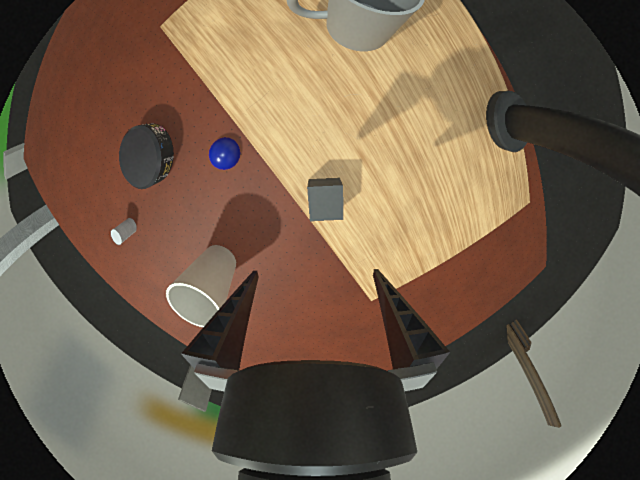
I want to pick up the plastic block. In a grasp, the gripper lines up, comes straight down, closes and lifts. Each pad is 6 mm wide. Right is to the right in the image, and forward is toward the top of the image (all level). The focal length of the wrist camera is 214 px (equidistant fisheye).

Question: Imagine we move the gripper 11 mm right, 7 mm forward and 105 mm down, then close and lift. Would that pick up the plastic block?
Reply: Yes.

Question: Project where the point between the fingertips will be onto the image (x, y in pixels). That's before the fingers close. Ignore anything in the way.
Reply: (325, 209)

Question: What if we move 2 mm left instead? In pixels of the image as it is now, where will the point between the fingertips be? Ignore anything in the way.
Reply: (311, 273)

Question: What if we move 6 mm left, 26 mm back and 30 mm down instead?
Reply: (308, 275)

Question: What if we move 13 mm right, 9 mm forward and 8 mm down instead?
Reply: (333, 256)

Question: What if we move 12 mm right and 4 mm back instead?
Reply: (331, 277)
